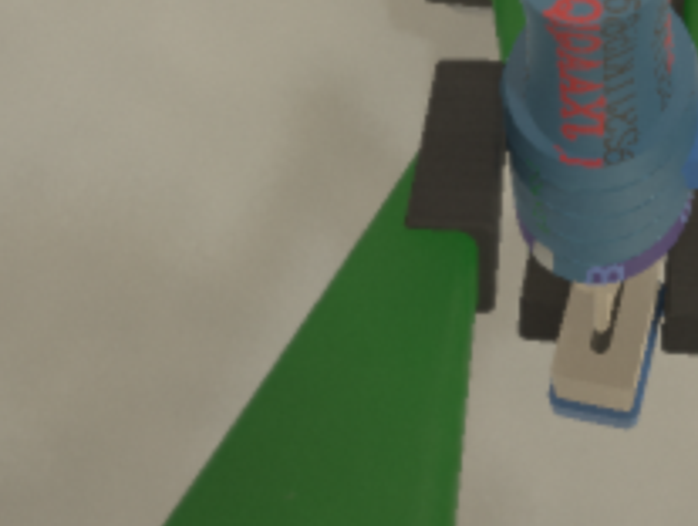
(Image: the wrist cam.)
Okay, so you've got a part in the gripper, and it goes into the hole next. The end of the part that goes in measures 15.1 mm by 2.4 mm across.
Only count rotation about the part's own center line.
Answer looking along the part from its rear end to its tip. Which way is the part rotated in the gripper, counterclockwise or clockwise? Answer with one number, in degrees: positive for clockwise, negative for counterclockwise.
10
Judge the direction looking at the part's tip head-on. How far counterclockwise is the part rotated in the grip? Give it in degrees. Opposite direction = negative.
10
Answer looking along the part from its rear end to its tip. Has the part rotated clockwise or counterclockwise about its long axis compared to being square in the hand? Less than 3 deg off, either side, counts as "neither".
Clockwise
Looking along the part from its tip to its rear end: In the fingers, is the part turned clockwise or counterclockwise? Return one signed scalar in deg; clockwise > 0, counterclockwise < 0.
-10
